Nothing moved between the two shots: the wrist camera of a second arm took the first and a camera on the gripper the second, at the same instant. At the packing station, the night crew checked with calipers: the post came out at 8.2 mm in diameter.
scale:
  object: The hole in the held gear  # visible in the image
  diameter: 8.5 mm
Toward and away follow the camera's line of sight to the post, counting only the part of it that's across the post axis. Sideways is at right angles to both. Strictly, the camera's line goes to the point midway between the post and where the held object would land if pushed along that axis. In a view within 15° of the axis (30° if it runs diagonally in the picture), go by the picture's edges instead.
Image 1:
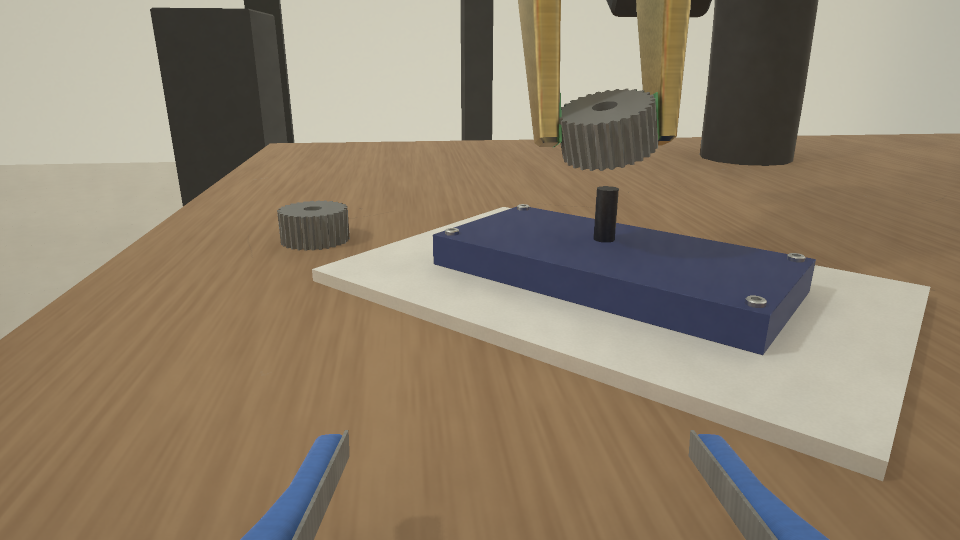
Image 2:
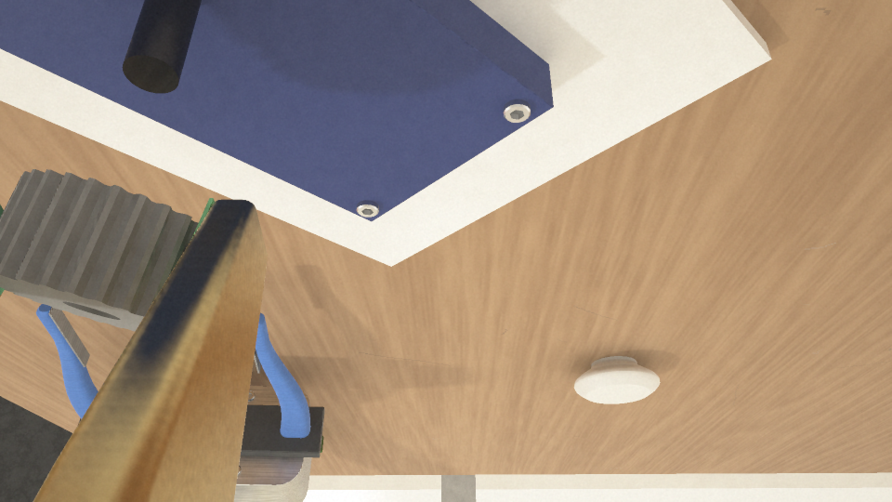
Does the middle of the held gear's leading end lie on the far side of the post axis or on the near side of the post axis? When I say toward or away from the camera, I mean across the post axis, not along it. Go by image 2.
Far side
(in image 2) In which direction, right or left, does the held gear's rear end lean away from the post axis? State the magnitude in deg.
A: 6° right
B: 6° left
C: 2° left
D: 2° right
B
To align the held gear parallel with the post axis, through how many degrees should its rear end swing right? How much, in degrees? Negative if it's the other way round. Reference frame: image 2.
6
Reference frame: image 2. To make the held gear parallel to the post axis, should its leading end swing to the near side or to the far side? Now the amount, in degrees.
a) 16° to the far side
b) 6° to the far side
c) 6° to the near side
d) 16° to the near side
a
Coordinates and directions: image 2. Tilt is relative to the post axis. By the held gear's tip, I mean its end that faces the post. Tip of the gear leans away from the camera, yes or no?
No
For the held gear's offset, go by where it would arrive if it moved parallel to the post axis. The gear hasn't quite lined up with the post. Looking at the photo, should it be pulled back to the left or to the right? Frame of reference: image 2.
It should be pulled back to the left.
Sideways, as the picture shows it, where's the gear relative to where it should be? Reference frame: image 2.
Too far right
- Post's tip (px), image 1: (607, 188)
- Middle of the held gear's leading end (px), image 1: (609, 150)
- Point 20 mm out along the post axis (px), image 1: (611, 134)
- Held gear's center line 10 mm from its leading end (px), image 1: (606, 122)
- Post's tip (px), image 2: (151, 75)
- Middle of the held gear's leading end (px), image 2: (131, 218)
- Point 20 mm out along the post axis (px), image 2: (118, 179)
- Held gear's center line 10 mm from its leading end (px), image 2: (107, 275)
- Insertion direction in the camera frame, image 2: [0.00, -0.86, 0.50]
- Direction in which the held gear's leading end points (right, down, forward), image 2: [0.24, -0.92, 0.32]
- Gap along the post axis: 17 mm
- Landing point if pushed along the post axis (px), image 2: (154, 137)
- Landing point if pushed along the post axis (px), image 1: (606, 197)
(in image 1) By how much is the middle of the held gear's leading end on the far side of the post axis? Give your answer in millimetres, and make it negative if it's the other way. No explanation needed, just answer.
-16
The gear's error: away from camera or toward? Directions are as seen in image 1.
Toward the camera.
